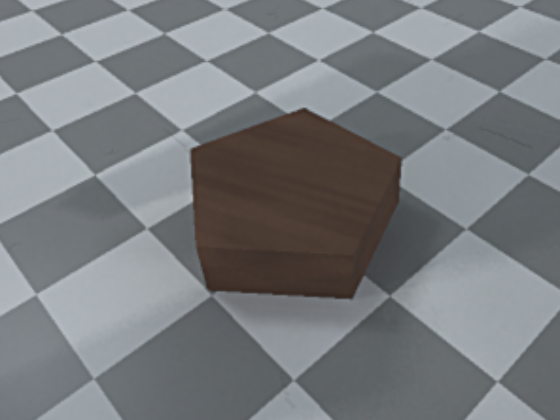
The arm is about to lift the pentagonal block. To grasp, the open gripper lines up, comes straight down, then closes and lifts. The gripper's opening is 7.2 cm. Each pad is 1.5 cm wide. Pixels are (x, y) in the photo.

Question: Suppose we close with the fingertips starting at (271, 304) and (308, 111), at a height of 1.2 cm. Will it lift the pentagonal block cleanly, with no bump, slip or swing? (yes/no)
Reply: yes
